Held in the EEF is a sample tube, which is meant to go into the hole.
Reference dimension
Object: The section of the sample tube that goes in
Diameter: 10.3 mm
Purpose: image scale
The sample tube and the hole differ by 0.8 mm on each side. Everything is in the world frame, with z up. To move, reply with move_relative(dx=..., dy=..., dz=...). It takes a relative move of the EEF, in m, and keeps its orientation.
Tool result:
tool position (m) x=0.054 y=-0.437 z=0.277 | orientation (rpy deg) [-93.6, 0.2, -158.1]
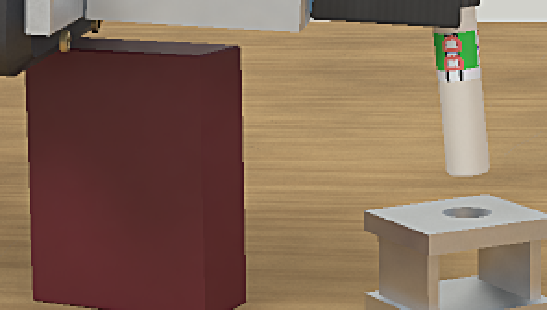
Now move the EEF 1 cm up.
move_relative(dx=0.000, dy=0.000, dz=0.010)
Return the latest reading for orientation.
[-93.6, 0.2, -158.1]
